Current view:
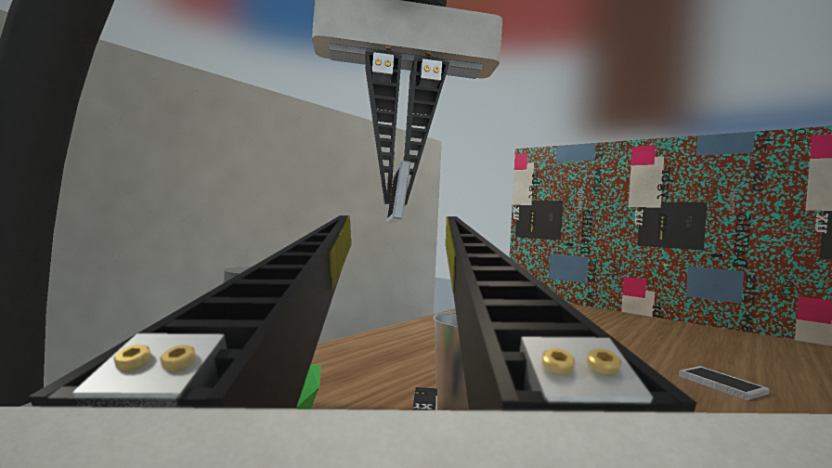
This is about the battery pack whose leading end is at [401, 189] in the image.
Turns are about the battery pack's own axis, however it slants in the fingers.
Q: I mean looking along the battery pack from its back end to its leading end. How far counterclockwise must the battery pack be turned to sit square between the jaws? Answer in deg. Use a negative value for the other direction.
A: -4
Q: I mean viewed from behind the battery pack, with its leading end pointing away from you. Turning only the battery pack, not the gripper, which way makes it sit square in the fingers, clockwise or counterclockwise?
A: Clockwise
